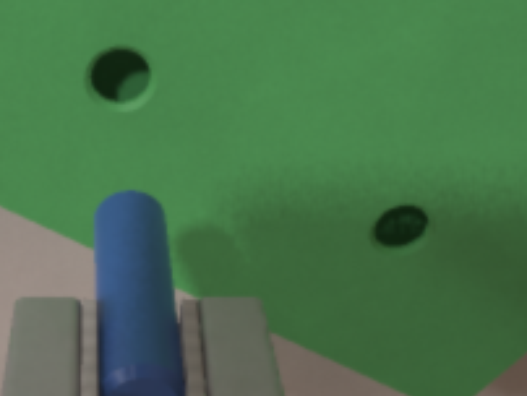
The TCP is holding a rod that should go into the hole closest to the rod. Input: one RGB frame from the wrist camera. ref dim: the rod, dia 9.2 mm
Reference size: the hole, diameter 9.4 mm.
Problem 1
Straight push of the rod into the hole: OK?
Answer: Yes. It's lined up and straight, so guide it straight in.
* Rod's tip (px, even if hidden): (129, 215)
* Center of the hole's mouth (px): (120, 79)
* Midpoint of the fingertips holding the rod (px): (137, 327)
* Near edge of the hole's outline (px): (119, 51)
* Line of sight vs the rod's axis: 35 degrees
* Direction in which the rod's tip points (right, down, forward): [-0.01, -0.66, 0.75]
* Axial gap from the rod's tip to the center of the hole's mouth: 3.63 cm
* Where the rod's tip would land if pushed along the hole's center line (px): (121, 79)
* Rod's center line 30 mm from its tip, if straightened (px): (138, 381)
